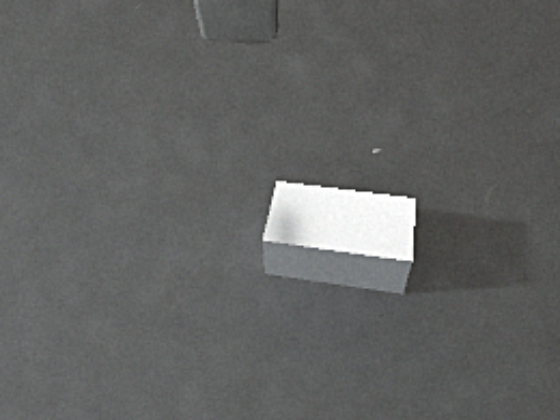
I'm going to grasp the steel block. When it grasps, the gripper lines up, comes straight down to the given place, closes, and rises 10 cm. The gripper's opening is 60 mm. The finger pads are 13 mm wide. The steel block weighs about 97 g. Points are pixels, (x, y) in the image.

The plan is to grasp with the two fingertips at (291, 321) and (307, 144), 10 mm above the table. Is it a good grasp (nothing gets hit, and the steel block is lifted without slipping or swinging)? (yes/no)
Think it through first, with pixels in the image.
Way in: clear.
The fingers overlap it by 6 mm from their tips.
Width at the pads: 20 mm
Once gripped, the pads press on it head-on.
Weight: about 97 g
Center of mass: (339, 236), 11 mm horizontally from the middle of where it's gripped
The pads can hold that.
Answer: yes
